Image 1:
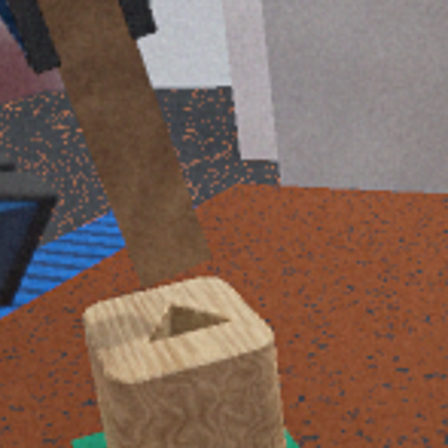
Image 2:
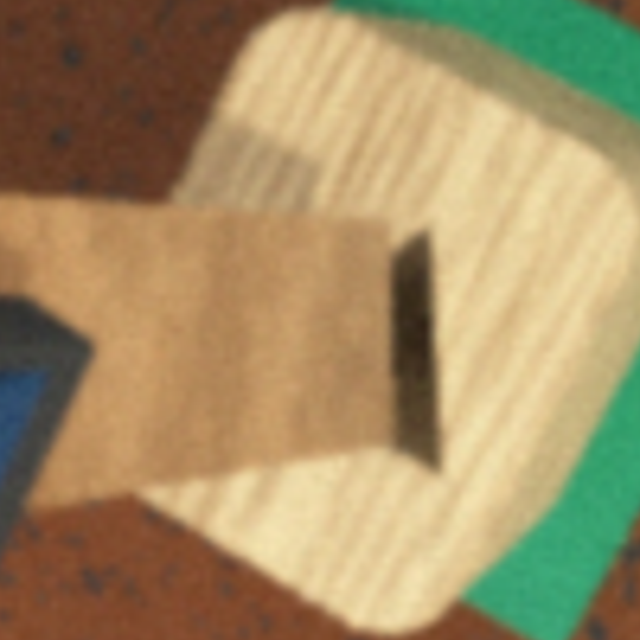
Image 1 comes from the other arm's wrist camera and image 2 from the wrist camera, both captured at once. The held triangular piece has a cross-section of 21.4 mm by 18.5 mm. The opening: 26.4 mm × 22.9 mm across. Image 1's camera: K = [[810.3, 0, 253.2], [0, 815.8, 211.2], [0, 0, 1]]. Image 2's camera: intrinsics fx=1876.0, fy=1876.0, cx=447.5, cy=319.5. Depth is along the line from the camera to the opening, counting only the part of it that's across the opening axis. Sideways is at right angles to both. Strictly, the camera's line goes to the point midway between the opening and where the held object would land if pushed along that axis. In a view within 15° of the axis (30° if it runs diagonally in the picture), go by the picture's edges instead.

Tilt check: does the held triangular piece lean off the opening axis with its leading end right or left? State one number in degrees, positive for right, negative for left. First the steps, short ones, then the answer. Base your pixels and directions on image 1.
Leading end at (172, 266)
50 mm back along its center line: (112, 103)
If it were straight, that would be at (145, 94)
The difference has a component of 34.1 px left
At about 3.75 px/mm, that's 34.1 / 3.75 = 9.1 mm
Its back end leans asin(9.1 / 50) = 10° that way, so its leading end points right
Answer: 10
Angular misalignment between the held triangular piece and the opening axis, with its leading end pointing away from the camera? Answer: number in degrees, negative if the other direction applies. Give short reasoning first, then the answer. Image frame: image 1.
If it were straight, the held triangular piece would be seen about 69° from end-on
It's seen about 68° from end-on
Its back end leans 69 - 68 = 1° closer to the camera, so its leading end points farther from the camera
Answer: 1
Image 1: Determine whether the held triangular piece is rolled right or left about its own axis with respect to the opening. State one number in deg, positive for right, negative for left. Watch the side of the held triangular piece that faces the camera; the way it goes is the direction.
0
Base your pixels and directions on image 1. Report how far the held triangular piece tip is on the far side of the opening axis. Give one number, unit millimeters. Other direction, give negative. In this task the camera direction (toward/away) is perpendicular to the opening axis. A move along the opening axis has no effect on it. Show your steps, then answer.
Image 1: leading end at (172, 266), opening at (183, 320)
Image 2: leading end at (333, 332), opening at (363, 353)
Let g be the gap along the axis, d the offset away from image 1's camera, and s the offset to the right in image 1
s ≈ -0.9 mm
In image 1 it looks 15.8 mm out along the axis: 0.91 g + 0.42 d = 15.8
In image 2 it looks 1.9 mm out along the axis: 0.34 g - 0.83 d - 0.44 s = 1.9
Solving: g = 15.3 mm, d = 4.5 mm
Answer: 4.5
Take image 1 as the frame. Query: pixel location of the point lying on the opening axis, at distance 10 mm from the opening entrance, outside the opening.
(178, 289)
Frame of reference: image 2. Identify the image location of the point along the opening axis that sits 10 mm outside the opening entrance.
(332, 366)
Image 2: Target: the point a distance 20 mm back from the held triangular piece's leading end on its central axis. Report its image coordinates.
(222, 338)
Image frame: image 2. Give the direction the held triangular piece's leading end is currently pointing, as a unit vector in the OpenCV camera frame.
[0.42, -0.02, 0.91]
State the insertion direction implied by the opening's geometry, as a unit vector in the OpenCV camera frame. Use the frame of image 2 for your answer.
[0.27, -0.11, 0.96]
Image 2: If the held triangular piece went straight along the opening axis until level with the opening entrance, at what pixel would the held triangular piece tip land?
(382, 315)
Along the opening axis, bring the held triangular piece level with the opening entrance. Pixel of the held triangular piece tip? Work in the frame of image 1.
(179, 315)
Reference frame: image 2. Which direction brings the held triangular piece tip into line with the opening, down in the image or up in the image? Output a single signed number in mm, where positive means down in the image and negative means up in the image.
3.0
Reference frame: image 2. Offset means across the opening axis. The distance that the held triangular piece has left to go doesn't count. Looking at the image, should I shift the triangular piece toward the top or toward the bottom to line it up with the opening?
Shift it toward the bottom of the image.
